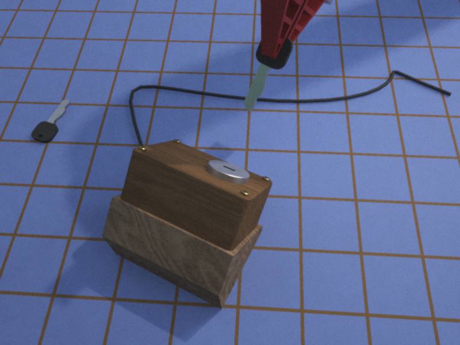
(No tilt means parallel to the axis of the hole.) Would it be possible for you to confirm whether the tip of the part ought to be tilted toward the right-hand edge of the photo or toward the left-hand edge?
It ought to be tilted toward the right-hand edge.

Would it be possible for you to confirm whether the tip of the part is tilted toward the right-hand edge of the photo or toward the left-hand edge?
It is tilted toward the left-hand edge.
